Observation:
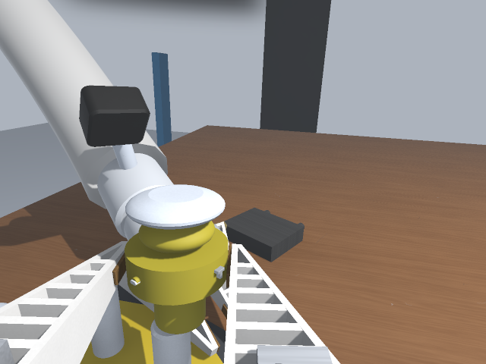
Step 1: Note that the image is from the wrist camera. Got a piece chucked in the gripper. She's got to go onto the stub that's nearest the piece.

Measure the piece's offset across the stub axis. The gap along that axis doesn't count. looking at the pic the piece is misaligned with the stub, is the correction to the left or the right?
to the left

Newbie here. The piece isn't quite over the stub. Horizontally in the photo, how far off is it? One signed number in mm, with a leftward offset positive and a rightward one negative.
-4.5 mm

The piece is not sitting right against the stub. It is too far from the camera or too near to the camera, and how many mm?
Too far from the camera, by 1.2 mm.

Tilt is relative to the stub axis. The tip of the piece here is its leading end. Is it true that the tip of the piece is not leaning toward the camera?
No

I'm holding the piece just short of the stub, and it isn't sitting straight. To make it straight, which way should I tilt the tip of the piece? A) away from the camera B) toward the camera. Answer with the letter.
A
